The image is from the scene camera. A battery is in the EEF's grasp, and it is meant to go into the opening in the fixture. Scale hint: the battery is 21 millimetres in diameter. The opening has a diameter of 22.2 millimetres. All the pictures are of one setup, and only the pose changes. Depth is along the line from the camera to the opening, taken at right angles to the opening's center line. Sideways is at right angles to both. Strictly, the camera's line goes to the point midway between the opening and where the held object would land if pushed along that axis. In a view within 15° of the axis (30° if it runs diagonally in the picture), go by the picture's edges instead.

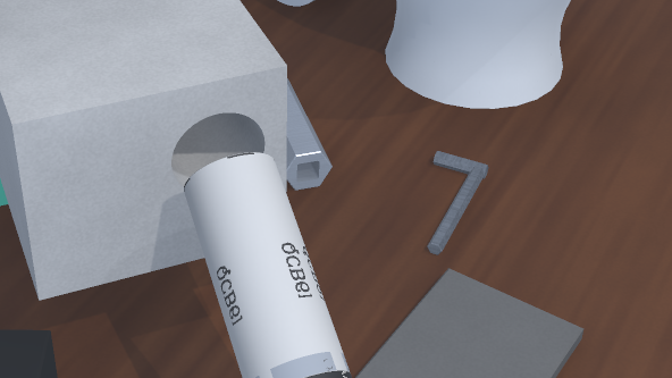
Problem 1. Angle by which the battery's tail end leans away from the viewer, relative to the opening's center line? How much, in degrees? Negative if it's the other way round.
24
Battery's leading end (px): (229, 175)
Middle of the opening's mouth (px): (218, 154)
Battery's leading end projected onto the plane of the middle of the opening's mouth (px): (217, 154)
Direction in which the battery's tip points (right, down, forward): [-0.31, -0.84, 0.44]

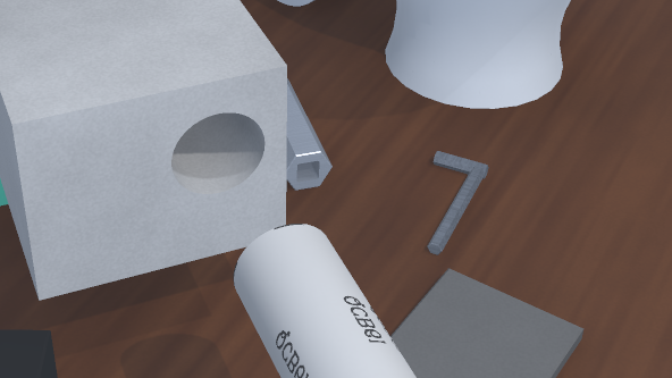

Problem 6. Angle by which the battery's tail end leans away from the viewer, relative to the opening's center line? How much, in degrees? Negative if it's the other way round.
0
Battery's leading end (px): (282, 264)
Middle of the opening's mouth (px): (218, 154)
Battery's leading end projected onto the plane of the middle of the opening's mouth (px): (218, 154)
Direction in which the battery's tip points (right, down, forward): [-0.36, -0.53, 0.77]

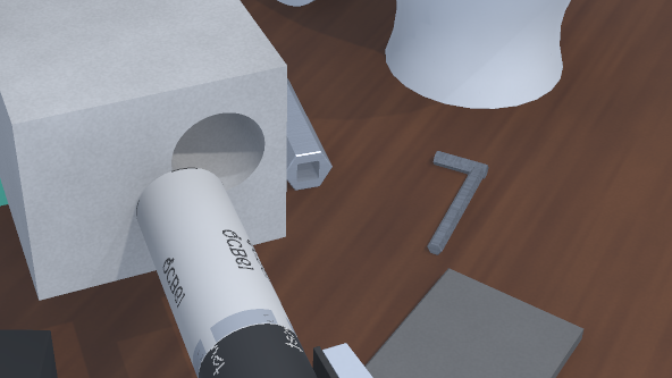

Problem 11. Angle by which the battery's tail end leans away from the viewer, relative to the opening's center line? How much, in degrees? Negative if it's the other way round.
1
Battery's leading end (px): (180, 203)
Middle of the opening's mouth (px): (218, 154)
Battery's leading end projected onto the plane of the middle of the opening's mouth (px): (180, 202)
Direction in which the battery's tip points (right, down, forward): [-0.33, -0.55, 0.77]

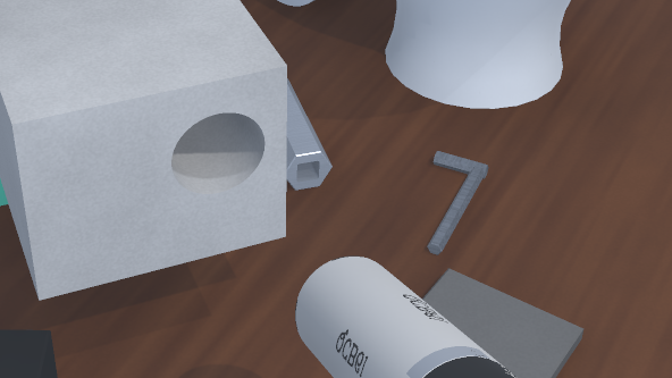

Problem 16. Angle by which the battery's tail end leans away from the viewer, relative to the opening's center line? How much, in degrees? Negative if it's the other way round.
-22
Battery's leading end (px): (346, 307)
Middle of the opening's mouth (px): (218, 154)
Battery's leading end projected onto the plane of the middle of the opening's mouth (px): (249, 149)
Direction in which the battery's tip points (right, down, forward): [-0.29, -0.18, 0.94]

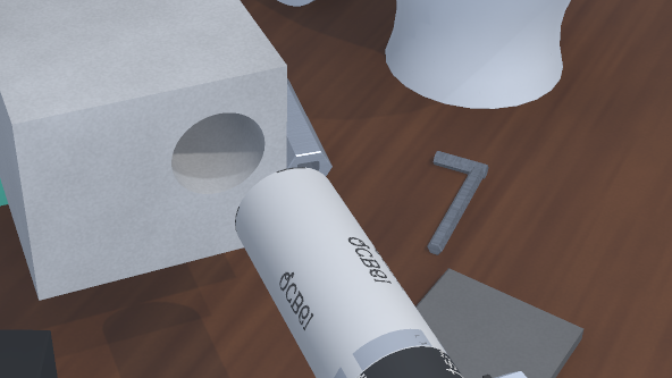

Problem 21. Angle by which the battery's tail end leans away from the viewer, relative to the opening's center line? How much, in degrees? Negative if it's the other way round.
1
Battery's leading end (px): (284, 209)
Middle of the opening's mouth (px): (218, 154)
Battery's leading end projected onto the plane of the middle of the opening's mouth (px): (225, 112)
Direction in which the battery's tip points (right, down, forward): [-0.37, -0.54, 0.76]

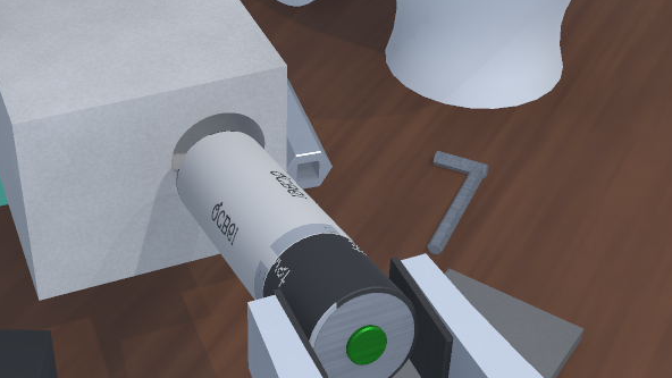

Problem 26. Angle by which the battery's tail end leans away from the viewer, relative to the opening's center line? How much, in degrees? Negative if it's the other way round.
-10
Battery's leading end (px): (221, 174)
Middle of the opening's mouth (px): (218, 154)
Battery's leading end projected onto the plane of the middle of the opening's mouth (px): (209, 153)
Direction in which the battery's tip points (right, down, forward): [-0.38, -0.35, 0.86]

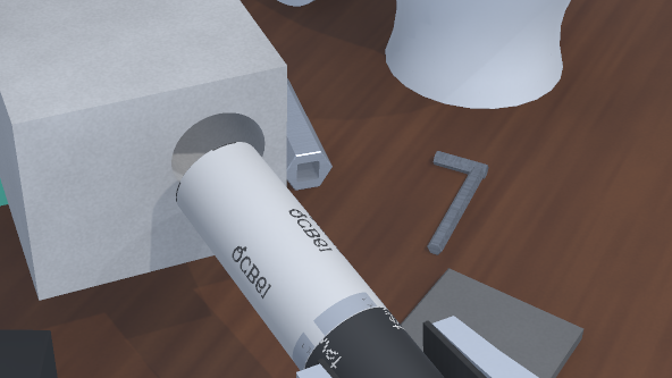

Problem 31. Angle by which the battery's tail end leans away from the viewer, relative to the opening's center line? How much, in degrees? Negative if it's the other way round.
15
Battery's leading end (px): (216, 177)
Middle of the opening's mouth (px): (218, 154)
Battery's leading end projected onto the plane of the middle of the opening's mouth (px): (206, 160)
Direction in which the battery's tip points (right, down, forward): [-0.55, -0.62, 0.56]
